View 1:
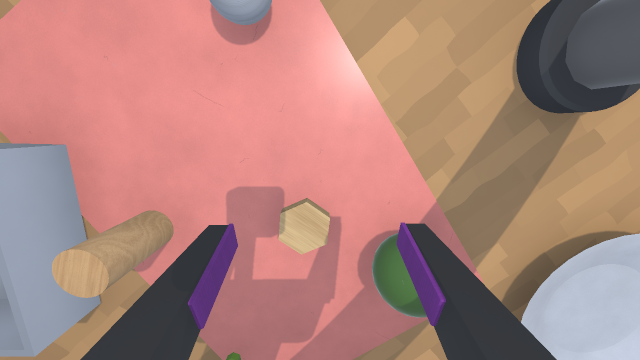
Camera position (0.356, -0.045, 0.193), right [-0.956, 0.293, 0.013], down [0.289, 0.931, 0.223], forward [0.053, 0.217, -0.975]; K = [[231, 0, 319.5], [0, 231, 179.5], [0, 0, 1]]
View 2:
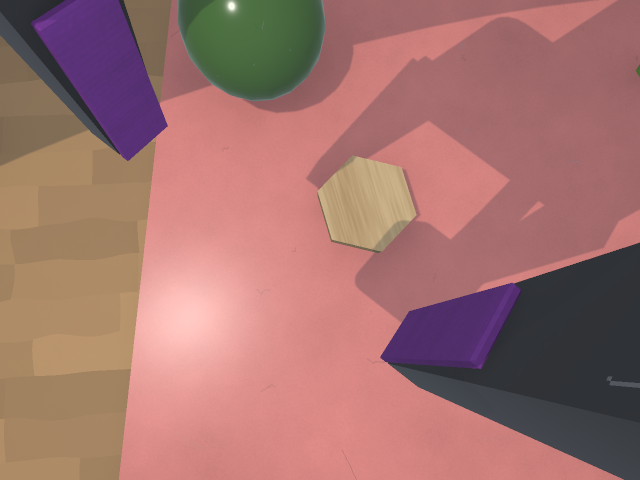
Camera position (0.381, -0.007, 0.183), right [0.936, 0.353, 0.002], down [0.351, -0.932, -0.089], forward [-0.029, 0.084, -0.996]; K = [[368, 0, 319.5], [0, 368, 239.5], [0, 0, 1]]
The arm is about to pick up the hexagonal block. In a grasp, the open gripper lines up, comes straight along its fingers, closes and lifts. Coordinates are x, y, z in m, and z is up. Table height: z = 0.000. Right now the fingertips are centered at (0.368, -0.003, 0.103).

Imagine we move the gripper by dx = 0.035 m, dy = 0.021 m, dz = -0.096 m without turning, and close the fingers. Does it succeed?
No
